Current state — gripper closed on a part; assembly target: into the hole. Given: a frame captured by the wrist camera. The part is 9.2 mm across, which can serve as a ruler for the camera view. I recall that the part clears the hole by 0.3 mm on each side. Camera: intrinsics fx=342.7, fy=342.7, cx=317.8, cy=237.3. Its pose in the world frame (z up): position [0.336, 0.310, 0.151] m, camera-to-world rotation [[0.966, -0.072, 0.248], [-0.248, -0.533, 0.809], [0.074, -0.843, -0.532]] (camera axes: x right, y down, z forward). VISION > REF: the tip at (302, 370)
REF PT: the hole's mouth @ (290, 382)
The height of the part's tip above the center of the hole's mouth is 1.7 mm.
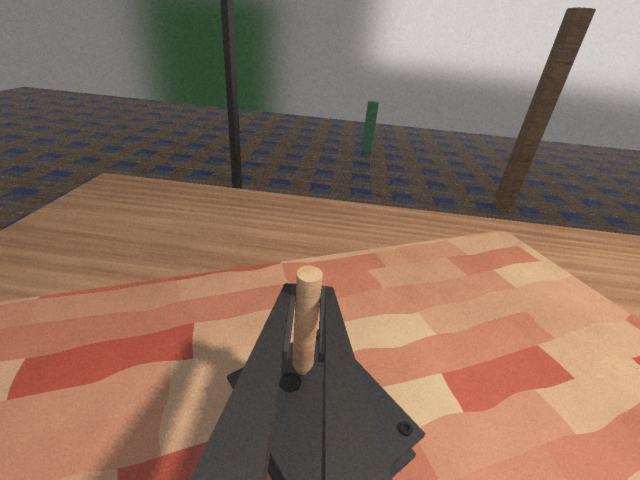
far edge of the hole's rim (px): (291, 372)
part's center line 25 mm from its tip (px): (305, 331)
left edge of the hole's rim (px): (279, 381)
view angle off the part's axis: 36 degrees
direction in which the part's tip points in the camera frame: [-0.08, 0.83, 0.55]
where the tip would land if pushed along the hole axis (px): (301, 373)
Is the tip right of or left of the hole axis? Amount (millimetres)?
5 mm right
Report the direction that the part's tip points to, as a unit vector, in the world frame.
[0.00, 0.02, -1.00]
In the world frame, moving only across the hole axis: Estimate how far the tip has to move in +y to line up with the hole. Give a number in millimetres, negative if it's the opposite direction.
-3
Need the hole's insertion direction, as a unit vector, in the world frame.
[0.00, 0.00, -1.00]
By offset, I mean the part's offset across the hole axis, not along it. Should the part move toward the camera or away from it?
toward
